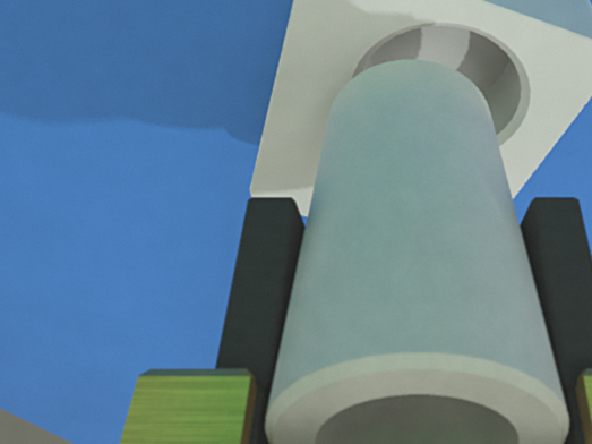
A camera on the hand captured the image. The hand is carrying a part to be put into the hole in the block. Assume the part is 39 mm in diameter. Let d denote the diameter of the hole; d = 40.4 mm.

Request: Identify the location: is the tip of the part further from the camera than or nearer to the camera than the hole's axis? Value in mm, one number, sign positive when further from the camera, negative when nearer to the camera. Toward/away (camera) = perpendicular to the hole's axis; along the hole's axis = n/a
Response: +3
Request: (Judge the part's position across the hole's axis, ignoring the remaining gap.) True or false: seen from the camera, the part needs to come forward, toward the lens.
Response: True
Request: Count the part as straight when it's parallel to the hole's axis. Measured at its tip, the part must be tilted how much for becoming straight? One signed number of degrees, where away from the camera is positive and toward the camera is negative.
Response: -6°
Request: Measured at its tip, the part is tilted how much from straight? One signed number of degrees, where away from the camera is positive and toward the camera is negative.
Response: +6°
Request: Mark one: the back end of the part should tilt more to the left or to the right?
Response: left
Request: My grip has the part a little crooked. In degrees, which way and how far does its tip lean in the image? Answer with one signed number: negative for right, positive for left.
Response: 4°
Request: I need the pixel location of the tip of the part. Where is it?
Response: x=409, y=131
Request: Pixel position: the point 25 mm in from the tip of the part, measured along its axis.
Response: x=411, y=207
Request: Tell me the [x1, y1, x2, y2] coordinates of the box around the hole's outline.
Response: [358, 30, 521, 158]
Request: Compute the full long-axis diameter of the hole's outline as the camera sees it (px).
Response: 164 px
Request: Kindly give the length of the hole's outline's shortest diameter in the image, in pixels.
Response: 127 px
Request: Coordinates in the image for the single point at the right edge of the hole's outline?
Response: x=521, y=104
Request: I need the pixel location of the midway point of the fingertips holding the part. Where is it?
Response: x=412, y=225
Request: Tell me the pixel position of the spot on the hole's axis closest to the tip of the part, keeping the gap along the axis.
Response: x=438, y=124
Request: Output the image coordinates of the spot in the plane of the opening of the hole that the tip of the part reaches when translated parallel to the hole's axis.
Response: x=411, y=108
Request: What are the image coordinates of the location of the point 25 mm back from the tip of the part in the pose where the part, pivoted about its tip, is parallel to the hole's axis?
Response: x=403, y=215
